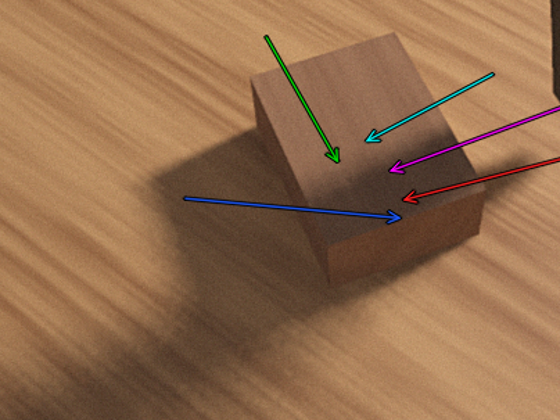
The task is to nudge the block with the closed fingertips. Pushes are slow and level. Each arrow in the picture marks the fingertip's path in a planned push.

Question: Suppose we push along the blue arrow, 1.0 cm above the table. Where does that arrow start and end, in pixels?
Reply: From [185, 198] to [399, 218]

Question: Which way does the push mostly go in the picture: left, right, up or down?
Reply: right

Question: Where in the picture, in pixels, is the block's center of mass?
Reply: [363, 155]

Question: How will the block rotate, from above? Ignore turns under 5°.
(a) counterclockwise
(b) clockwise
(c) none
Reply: a
